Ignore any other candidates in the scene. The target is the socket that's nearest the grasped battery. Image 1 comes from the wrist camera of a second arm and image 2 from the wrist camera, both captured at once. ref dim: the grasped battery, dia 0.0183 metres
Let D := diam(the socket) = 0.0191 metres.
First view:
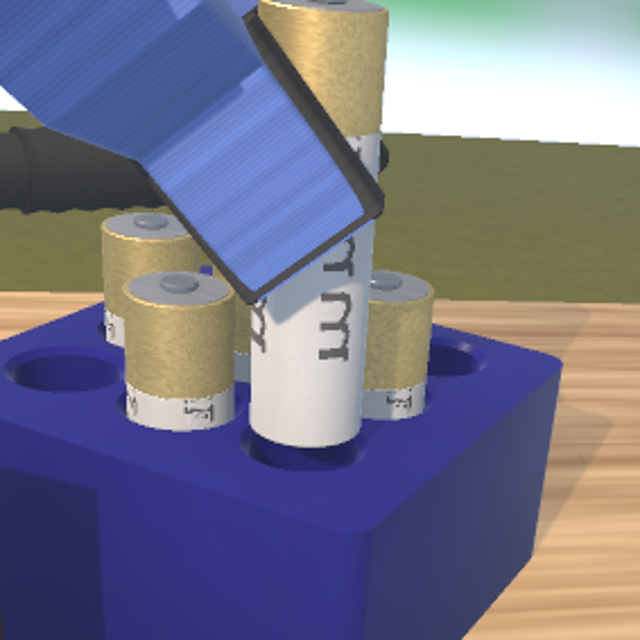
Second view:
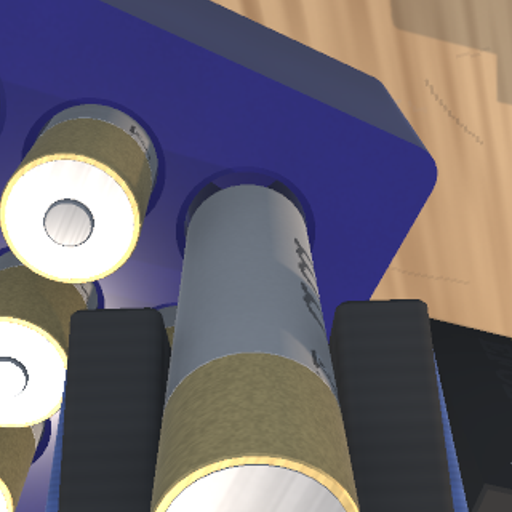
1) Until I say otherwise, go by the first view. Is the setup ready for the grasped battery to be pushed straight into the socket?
Yes. It's lined up and straight, so guide it straight in.
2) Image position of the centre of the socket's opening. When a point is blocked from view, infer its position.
[304, 442]
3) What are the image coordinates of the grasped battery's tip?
[305, 424]
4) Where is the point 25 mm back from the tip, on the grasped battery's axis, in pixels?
[311, 279]
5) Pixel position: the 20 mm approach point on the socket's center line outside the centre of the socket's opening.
[309, 329]
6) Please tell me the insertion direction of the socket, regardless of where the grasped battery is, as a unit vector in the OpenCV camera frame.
[-0.10, 0.86, 0.50]
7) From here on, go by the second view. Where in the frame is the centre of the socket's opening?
[245, 232]
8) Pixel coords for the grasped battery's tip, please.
[247, 240]
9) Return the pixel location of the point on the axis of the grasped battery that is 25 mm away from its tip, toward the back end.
[249, 319]
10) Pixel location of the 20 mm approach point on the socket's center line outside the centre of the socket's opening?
[247, 290]
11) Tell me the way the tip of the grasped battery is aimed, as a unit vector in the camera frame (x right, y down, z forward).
[0.00, -0.39, 0.92]
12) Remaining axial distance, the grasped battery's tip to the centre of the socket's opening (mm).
3 mm
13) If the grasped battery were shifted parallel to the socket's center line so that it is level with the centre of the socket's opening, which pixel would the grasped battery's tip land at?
[246, 232]
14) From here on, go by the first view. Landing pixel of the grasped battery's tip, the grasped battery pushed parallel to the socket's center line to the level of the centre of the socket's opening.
[304, 442]
